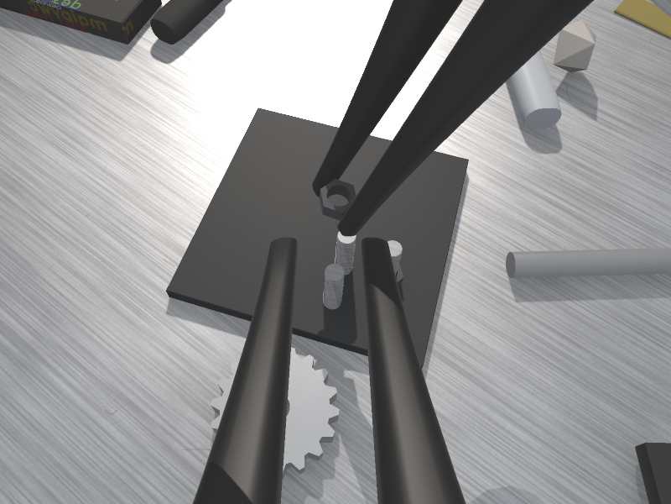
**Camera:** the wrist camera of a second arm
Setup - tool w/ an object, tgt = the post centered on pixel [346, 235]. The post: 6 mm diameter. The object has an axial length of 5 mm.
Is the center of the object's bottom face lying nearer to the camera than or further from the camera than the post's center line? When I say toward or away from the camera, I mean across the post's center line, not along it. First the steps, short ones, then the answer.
Leading end at (337, 204), post at (346, 235)
Gap along the axis ≈ 10.4 mm
Pushed straight on, it lands at (335, 224)
Its miss has a component of 10.7 px further from the camera
Scale that way ≈ 2.8 px/mm
Offset = 10.7 / 2.8 = 3.8 mm
So: further
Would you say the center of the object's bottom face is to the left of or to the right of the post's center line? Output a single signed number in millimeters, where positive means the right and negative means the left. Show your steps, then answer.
Leading end at (337, 204), post at (346, 235)
Gap along the axis ≈ 10.4 mm
Pushed straight on, it lands at (335, 224)
Its miss has a component of 11.8 px to the left
Scale that way ≈ 3.3 px/mm
Offset = 11.8 / 3.3 = 3.6 mm
So: -3.6
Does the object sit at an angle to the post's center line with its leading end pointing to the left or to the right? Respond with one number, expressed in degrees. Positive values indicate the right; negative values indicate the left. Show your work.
Leading end at (337, 204)
10 mm back along its center line: (340, 186)
If it were straight, that would be at (338, 183)
The difference has a component of 2.1 px to the right
At about 3.68 px/mm, that's 2.1 / 3.68 = 0.6 mm
Its rear end leans asin(0.6 / 10) = 3° that way, so its leading end points to the left
So: -3
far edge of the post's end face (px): (347, 227)
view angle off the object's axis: 30 deg
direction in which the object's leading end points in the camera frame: [-0.08, 0.41, 0.91]
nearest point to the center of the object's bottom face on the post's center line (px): (348, 216)
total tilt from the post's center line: 6 deg
